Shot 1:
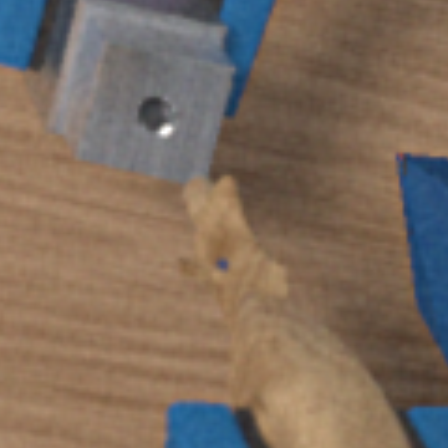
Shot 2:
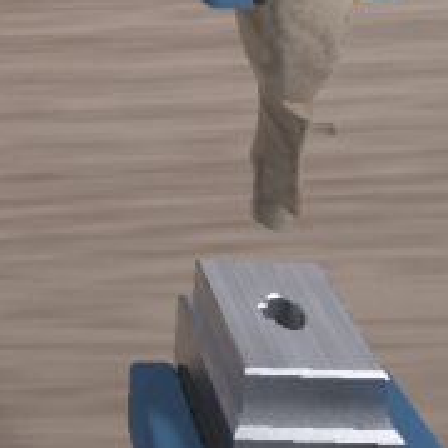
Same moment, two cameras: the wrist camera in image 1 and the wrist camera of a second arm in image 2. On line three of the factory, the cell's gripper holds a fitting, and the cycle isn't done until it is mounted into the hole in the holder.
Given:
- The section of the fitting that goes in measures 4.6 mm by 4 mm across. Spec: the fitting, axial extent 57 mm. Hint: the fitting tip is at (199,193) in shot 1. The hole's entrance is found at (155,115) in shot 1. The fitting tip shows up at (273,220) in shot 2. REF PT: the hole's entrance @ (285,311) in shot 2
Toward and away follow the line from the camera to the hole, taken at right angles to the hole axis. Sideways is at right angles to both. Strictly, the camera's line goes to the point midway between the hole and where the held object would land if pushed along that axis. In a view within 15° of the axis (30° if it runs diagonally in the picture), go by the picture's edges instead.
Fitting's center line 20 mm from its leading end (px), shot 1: (273,343)
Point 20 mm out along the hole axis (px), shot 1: (223,237)
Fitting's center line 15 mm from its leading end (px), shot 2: (281,105)
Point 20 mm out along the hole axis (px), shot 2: (295,161)
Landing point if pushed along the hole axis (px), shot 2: (267,300)
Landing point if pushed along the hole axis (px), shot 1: (164,130)

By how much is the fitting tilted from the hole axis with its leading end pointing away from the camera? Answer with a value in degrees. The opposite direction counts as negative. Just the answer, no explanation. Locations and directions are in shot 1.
0

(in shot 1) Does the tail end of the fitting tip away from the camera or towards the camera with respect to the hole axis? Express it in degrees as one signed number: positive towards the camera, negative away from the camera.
0

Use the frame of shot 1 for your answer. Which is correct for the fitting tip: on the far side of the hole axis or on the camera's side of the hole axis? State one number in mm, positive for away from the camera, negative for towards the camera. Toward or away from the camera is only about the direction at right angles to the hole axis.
+2.2

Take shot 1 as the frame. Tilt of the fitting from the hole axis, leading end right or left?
Right

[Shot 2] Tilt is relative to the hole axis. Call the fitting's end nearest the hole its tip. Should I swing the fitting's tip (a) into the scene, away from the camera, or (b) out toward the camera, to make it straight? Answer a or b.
a
